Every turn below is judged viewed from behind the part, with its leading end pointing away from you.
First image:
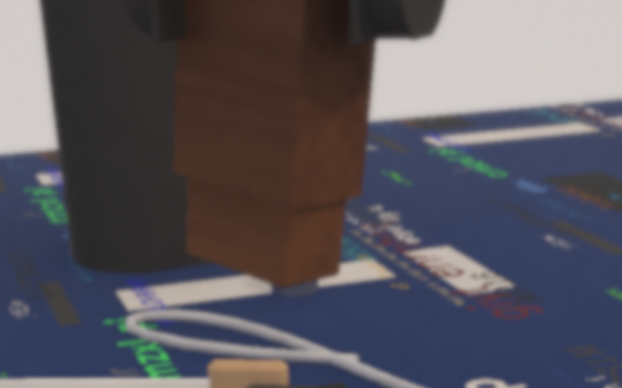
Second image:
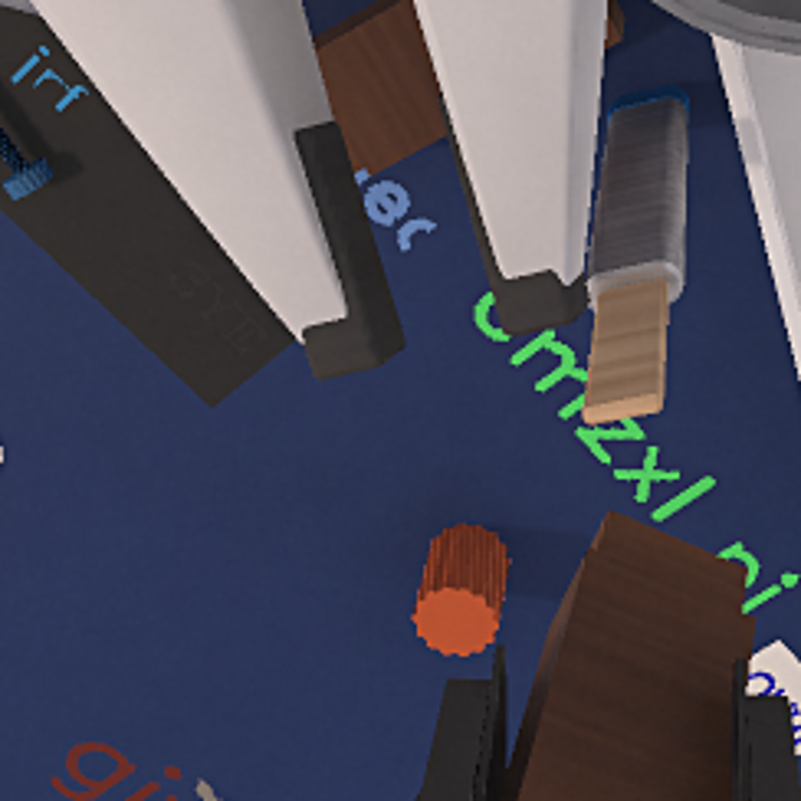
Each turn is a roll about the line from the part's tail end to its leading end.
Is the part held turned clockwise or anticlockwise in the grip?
Clockwise
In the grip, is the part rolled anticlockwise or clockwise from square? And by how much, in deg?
Clockwise, 20°
